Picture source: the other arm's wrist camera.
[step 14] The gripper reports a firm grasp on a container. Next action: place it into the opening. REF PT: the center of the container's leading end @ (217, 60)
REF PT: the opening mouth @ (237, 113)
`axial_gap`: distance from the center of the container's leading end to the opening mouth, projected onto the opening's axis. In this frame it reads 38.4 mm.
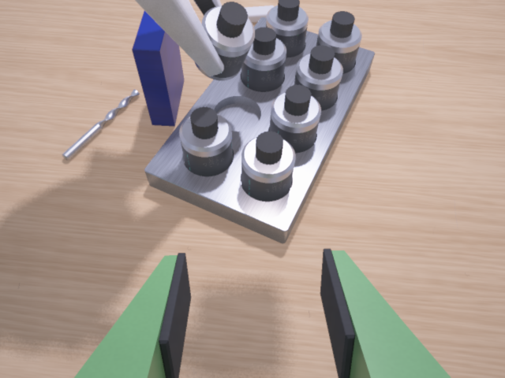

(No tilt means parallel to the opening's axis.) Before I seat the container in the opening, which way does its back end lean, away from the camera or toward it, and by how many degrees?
Toward the camera, by 14.5 degrees.

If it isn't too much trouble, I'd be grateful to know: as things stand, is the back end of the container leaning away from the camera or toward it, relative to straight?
Toward

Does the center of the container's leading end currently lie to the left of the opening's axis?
Yes

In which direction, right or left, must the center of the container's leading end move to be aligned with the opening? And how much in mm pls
13 mm right

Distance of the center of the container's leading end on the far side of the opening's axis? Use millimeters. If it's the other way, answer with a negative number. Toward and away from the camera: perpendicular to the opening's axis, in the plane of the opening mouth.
14

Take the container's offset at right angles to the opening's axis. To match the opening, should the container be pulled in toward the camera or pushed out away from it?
Pulled in

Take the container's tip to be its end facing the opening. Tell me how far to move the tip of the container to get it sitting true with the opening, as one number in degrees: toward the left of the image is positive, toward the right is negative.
-14.6°

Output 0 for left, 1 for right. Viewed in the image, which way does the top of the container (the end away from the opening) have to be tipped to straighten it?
0

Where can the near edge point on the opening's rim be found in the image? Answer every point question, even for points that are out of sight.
(238, 131)

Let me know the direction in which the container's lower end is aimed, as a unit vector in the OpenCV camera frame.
[-0.28, 0.32, 0.90]

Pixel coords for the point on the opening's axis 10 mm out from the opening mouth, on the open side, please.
(237, 103)

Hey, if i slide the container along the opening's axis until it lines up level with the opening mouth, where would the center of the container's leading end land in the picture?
(219, 100)

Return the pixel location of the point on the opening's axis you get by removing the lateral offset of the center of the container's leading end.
(236, 73)

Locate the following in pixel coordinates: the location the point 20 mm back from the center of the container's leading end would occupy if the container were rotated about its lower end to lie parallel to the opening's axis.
(215, 36)

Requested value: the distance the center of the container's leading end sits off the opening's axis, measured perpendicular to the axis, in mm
19
